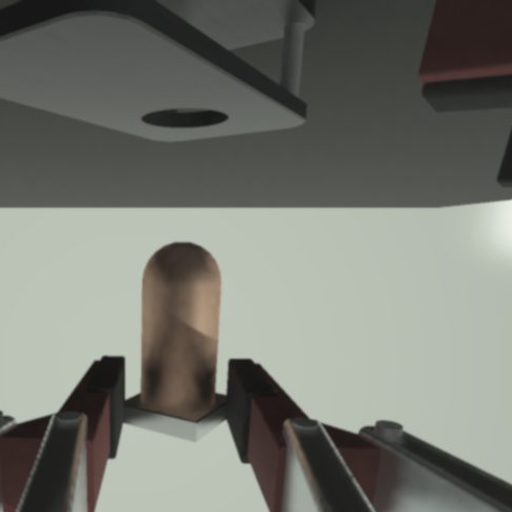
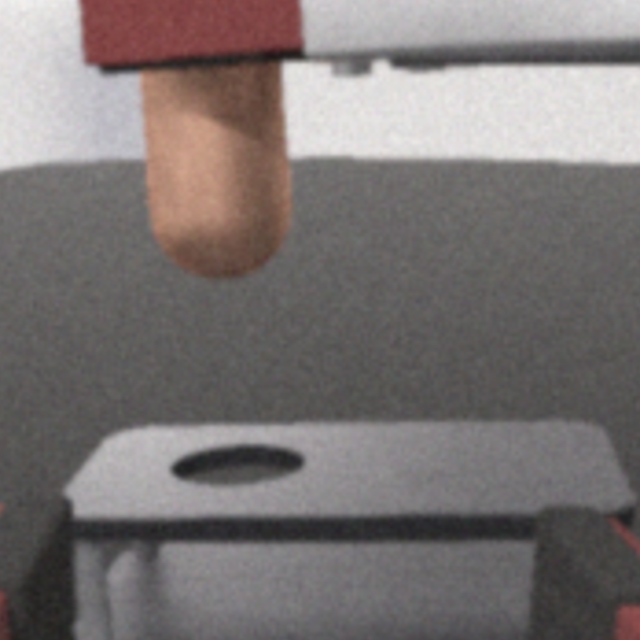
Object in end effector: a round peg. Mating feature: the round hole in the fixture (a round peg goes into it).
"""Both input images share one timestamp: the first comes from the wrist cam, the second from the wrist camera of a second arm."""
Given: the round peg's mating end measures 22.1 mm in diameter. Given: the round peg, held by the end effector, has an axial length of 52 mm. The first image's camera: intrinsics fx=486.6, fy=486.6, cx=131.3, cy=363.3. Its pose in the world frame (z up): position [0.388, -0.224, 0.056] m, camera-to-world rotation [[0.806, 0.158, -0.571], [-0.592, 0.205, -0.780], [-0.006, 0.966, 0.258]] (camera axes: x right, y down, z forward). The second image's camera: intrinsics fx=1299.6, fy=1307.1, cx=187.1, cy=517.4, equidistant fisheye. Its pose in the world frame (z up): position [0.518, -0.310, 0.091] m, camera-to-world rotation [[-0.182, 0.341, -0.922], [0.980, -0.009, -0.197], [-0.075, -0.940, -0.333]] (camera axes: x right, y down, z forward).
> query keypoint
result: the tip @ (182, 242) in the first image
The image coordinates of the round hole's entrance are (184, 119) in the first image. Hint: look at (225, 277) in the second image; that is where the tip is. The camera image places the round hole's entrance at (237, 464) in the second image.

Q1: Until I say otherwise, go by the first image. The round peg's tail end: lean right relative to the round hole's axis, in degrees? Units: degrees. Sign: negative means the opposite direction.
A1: 0

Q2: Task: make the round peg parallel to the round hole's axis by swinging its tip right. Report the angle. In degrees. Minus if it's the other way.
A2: 0
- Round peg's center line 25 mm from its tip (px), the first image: (179, 331)
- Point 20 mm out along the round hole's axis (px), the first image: (181, 200)
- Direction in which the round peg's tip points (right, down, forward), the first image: [0.01, -0.97, -0.26]
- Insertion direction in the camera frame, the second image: [0.08, 0.94, 0.33]
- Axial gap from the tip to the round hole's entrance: 31.0 mm
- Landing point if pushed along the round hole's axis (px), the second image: (238, 465)
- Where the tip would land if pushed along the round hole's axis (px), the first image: (186, 118)
